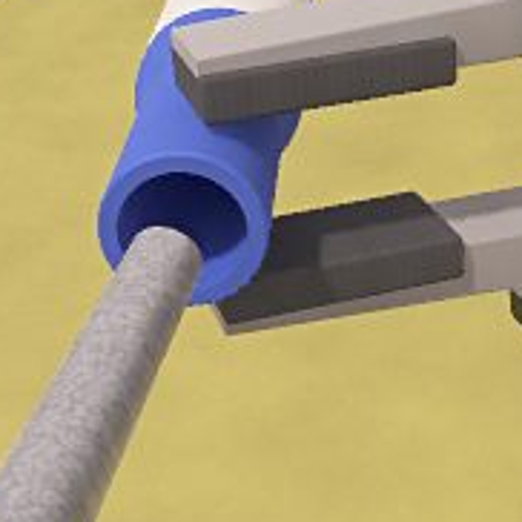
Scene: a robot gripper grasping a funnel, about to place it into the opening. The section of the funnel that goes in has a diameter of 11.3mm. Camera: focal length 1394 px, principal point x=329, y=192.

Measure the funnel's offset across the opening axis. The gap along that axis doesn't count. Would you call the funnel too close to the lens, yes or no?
Yes
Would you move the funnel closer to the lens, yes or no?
No
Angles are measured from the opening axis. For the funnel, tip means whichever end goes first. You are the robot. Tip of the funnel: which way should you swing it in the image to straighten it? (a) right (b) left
b
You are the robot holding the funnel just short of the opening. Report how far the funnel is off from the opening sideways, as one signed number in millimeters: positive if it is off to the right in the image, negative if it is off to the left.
-1.0 mm
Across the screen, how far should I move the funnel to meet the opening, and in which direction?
1.0 mm to the right
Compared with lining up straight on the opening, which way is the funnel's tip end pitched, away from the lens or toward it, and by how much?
Toward the lens, 14°
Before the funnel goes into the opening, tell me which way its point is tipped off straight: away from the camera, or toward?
Toward
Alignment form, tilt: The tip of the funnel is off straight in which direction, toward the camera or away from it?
The tip is off straight by 14° toward the camera.
